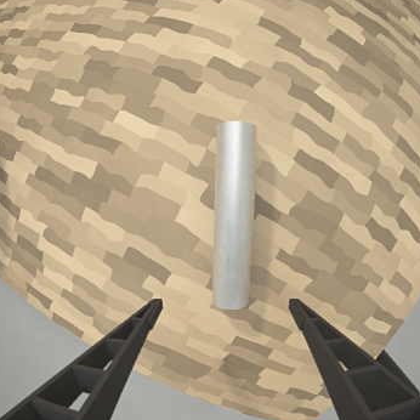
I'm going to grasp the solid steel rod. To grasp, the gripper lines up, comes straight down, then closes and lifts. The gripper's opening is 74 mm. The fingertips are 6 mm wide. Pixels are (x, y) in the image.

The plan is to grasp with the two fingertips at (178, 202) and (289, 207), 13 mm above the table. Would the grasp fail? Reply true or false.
false
